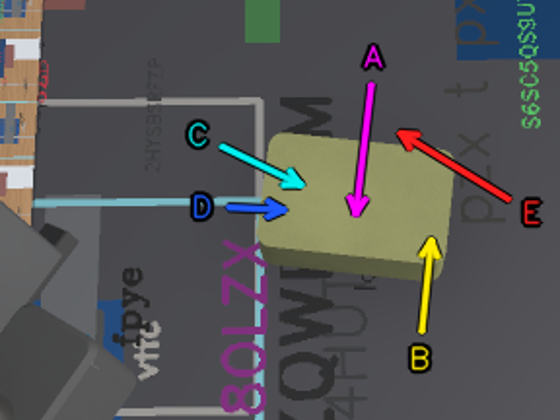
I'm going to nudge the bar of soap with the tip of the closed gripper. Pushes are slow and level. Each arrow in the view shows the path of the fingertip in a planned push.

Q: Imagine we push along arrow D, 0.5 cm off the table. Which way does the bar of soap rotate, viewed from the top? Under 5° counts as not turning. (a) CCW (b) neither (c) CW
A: b
